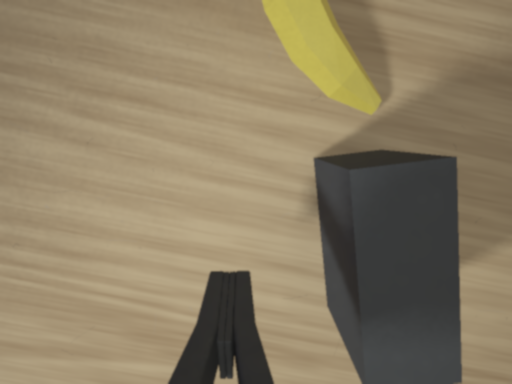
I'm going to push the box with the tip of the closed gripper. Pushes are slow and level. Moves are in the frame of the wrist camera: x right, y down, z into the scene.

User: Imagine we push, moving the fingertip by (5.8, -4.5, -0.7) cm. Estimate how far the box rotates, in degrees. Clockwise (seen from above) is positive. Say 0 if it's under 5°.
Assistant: 26
